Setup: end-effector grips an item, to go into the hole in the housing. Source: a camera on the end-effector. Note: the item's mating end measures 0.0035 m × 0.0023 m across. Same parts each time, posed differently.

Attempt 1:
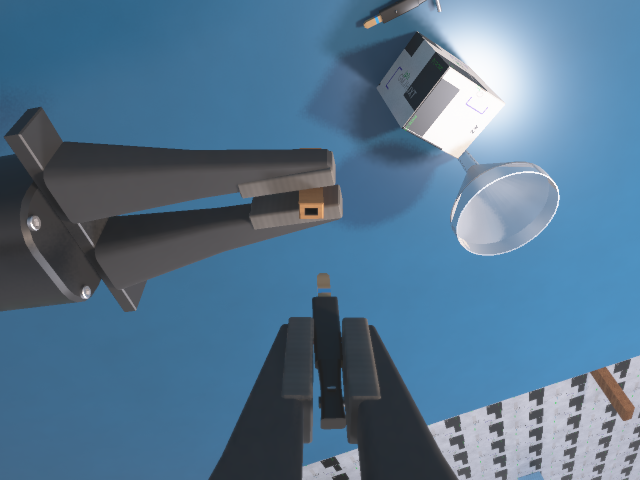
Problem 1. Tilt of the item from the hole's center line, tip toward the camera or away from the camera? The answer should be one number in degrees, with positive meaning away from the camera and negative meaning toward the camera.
0
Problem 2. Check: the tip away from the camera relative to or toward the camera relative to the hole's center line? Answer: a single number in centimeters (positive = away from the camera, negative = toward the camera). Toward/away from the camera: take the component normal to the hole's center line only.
-0.02
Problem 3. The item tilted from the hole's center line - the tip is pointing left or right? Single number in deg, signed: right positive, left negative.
-2
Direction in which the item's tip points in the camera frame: [-0.04, -0.68, 0.73]
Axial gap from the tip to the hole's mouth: 2.88 cm

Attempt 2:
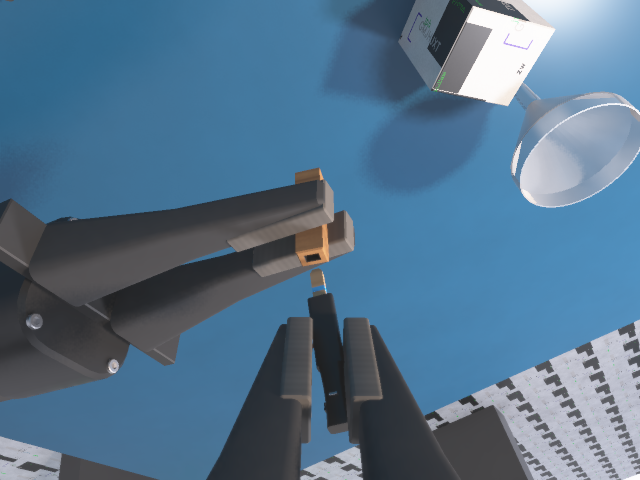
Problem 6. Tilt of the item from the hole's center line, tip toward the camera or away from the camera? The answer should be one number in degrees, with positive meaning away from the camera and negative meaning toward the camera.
+2
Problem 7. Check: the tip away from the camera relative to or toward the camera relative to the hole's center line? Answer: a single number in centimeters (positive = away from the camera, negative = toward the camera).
+0.37
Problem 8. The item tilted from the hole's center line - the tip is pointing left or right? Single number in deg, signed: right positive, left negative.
-5
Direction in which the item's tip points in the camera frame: [-0.12, -0.74, 0.66]
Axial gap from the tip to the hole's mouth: 0.17 cm

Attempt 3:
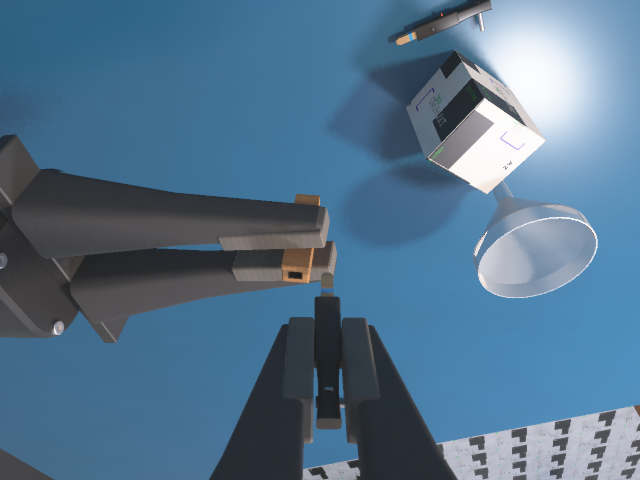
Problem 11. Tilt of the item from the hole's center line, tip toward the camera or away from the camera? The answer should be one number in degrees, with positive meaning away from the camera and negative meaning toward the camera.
+3
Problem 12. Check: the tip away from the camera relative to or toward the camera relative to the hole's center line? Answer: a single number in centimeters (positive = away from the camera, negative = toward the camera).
-0.37
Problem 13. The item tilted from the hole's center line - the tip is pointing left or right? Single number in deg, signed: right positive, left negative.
-5
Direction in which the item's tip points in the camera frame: [0.01, -0.68, 0.73]
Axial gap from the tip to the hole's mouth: 0.09 cm

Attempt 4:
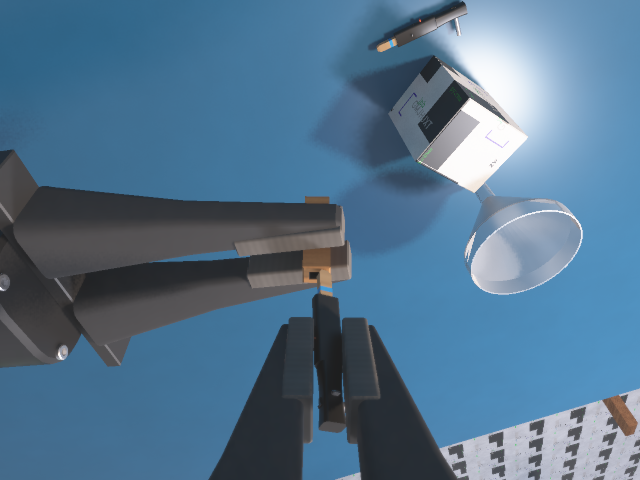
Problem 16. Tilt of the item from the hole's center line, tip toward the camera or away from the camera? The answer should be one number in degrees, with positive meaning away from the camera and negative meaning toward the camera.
-3
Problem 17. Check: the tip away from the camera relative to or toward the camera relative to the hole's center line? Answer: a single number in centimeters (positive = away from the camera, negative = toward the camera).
-0.21
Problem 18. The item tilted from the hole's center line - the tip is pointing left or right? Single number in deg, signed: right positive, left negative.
-2
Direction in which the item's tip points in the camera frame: [-0.03, -0.72, 0.69]
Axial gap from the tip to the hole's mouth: 0.02 cm

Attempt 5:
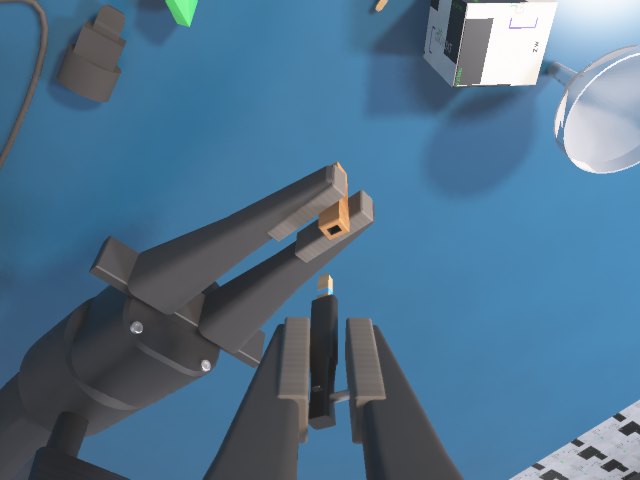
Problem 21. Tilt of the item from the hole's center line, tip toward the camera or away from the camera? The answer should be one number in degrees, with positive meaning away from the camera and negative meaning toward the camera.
+1
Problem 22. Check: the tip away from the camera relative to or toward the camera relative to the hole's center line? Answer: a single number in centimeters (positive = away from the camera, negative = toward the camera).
-0.50
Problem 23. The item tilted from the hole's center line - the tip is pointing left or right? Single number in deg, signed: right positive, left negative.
+1
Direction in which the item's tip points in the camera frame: [0.04, -0.67, 0.74]
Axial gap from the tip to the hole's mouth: 2.55 cm

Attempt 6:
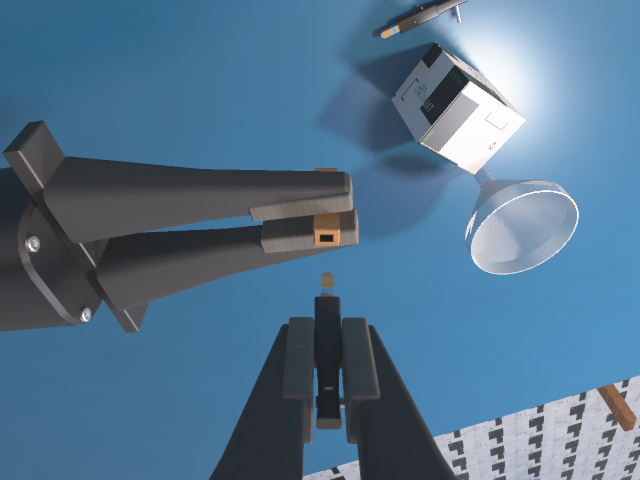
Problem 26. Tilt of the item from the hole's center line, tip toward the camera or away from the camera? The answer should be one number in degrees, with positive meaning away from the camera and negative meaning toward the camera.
0
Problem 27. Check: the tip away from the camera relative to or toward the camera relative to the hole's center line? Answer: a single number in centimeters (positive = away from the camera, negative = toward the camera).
0.00
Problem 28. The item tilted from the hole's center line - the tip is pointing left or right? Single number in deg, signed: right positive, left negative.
0
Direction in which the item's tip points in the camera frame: [0.01, -0.68, 0.73]
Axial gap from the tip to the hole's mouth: 1.54 cm

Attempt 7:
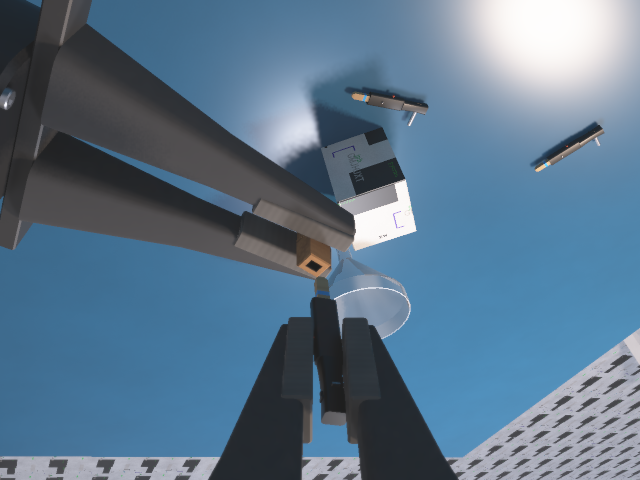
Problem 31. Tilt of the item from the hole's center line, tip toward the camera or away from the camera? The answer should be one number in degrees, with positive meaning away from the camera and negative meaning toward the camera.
+2
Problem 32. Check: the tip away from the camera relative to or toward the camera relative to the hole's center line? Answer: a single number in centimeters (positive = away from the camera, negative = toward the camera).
-0.22
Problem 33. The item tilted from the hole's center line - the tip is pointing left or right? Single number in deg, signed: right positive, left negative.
-2
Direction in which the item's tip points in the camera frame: [-0.06, -0.62, 0.78]
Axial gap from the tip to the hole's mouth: 0.76 cm
